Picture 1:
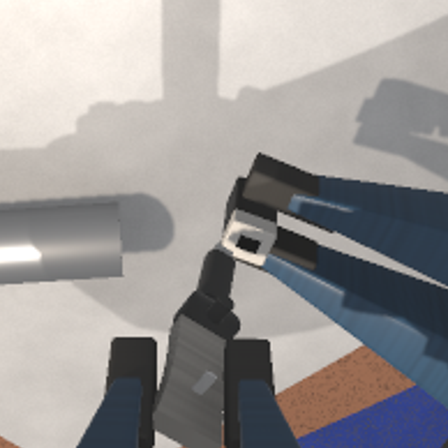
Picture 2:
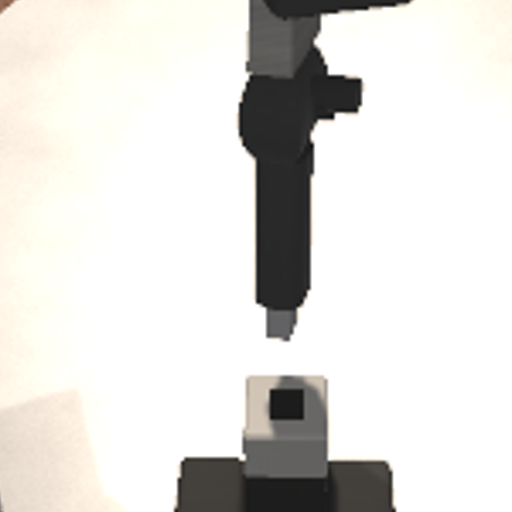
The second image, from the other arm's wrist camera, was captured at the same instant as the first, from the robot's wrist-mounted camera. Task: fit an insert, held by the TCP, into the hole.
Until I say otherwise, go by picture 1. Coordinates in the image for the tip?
(222, 250)
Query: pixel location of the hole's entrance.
(248, 244)
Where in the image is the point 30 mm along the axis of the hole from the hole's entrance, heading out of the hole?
(243, 321)
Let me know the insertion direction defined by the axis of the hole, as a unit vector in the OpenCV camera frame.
[0.07, -0.56, 0.83]
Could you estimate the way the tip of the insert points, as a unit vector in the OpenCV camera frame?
[0.12, -0.54, 0.83]
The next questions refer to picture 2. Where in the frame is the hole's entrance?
(286, 404)
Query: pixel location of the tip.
(282, 329)
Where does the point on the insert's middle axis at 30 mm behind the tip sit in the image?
(284, 77)
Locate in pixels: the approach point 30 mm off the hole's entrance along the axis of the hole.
(290, 164)
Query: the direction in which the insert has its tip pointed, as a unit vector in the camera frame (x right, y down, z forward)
[-0.02, 0.78, 0.62]
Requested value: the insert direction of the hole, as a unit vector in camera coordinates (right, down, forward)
[-0.02, 0.75, 0.66]
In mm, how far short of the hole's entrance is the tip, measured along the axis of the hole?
6 mm
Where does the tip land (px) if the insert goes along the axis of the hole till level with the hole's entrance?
(282, 369)
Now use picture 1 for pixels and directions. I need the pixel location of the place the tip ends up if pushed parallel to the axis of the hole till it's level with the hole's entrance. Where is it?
(223, 238)
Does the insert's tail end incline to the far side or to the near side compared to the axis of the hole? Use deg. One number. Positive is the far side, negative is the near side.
-1
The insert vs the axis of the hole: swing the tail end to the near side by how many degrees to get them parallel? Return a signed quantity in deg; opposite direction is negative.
-1
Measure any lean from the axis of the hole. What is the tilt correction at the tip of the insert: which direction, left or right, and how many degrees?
Left, 3°
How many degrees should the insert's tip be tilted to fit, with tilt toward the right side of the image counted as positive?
-3°
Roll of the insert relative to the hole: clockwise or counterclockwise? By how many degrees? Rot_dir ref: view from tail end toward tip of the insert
Unclear from this view: somewhere between 37° clockwise and 7° clockwise. I'd look again from closer, or from another side.
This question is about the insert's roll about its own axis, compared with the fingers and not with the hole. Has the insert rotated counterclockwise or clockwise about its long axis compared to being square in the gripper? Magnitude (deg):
Unclear from this view: somewhere between 48° clockwise and 18° clockwise. A closer look or another angle would help.
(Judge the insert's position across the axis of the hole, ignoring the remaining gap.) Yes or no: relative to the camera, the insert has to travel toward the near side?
No
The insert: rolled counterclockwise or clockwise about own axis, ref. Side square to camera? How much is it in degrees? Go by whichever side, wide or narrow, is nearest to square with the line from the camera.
Unclear from this view: probably between 35° clockwise and 0°. A closer look or another angle would help.
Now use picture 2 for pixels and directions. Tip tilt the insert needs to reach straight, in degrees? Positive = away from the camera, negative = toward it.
+3°
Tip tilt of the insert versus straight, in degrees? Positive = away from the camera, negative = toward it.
-3°
